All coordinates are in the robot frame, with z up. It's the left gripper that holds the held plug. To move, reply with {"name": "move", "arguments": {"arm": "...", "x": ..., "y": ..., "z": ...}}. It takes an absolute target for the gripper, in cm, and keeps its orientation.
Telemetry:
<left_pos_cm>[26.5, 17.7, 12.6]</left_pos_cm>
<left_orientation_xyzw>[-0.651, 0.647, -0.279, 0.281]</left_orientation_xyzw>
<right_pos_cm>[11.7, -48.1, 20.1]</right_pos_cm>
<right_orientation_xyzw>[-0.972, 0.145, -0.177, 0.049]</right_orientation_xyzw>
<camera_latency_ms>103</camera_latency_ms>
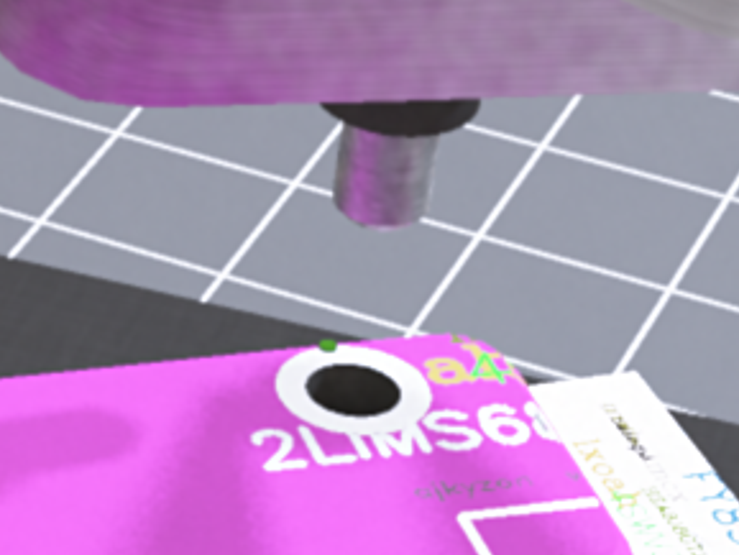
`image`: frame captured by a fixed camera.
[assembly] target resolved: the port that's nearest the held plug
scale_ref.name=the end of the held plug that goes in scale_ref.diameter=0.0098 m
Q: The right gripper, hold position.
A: {"name": "move", "arguments": {"arm": "right", "x": 11.7, "y": -48.1, "z": 20.1}}
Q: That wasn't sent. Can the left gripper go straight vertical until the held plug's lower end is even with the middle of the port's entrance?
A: {"name": "move", "arguments": {"arm": "left", "x": 26.5, "y": 17.7, "z": 10.4}}
